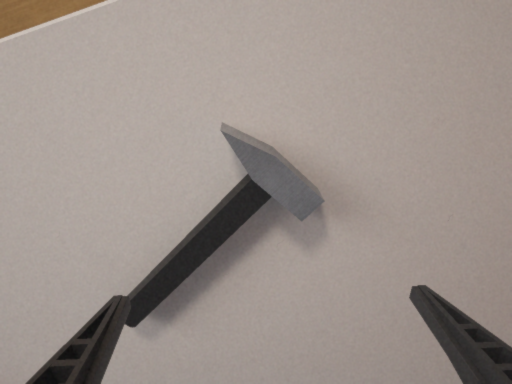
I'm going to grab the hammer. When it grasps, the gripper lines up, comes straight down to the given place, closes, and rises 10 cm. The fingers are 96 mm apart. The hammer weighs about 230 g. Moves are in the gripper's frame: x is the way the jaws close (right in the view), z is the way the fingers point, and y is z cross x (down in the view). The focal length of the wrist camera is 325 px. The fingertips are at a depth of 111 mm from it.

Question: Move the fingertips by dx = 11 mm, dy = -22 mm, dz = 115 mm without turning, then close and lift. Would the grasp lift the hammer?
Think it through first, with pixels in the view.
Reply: Open fingertips: (197, 140) and (348, 138)
Their height above the table: 6 mm
Way in: clear.
The fingers overlap it by 15 mm from their tips.
Width at the pads: 20 mm
Once gripped, the pads press on it about 15° from head-on.
Weight: about 230 g
Center of mass: (265, 185), 32 mm horizontally from the middle of where it's gripped
The pads can hold that.
Answer: Yes.
